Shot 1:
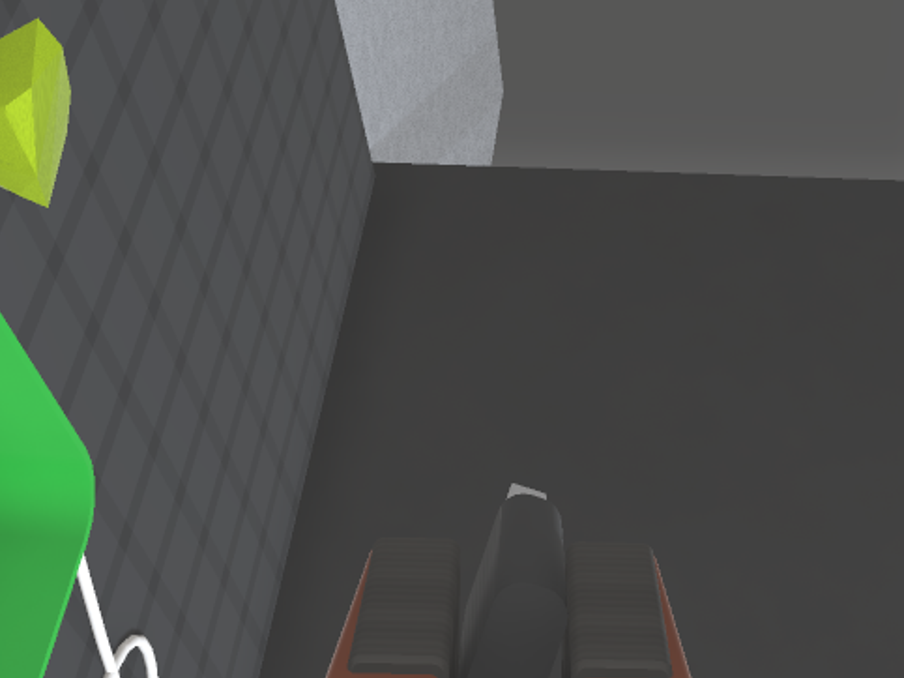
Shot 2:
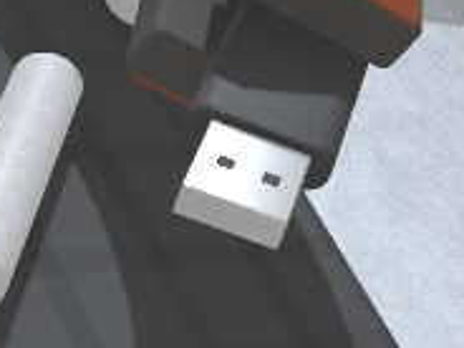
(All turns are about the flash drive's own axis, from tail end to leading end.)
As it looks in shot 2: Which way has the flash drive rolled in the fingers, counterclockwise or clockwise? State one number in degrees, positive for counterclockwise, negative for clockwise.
17
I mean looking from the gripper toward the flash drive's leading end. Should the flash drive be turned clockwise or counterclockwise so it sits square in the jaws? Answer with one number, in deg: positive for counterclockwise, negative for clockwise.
17
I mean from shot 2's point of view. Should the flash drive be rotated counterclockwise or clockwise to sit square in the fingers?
Clockwise
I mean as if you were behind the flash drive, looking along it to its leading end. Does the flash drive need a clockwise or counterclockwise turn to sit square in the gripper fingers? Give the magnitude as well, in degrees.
17° counterclockwise
